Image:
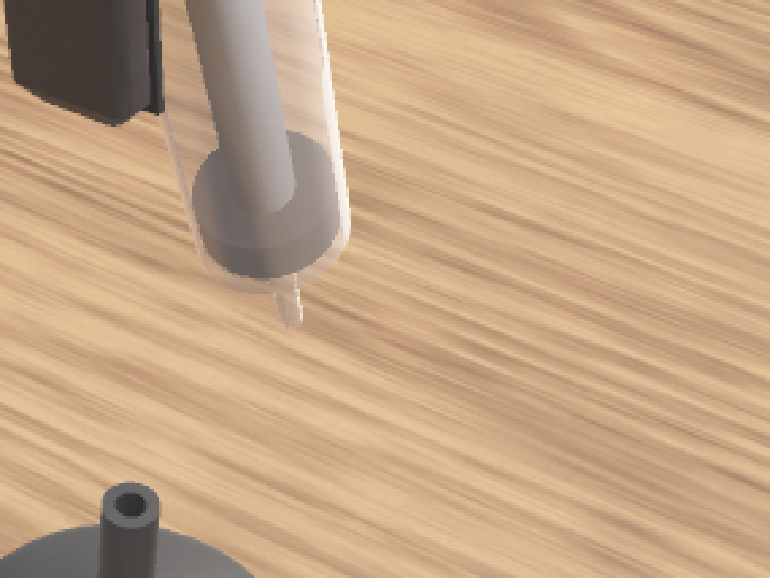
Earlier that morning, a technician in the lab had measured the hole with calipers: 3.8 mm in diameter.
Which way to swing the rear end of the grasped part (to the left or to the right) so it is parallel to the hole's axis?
Right
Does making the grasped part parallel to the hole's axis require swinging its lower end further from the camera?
No
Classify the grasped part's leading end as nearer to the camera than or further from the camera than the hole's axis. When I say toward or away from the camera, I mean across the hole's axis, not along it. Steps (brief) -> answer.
Lower end at [291, 318], hole at [130, 504]
Gap along the axis ≈ 5.5 mm
Pushed straight in, it lands at [286, 350]
Its miss has a component of 170.2 px further from the camera
Scale that way ≈ 5.92 px/mm
Offset = 170.2 / 5.92 = 28.8 mm
Answer: Further
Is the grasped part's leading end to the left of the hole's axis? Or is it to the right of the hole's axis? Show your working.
Lower end at [291, 318], hole at [130, 504]
Gap along the axis ≈ 5.5 mm
Pushed straight in, it lands at [286, 350]
Its miss has a component of 136.1 px to the right
Scale that way ≈ 8.19 px/mm
Offset = 136.1 / 8.19 = 16.6 mm
Answer: Right
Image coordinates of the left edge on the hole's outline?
[114, 503]
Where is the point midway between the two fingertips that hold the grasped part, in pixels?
[194, 24]
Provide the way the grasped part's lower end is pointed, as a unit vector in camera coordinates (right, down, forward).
[0.24, 0.41, 0.88]
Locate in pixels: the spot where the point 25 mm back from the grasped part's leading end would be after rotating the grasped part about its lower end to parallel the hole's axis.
[316, 156]
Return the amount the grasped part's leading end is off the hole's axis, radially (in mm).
33.2
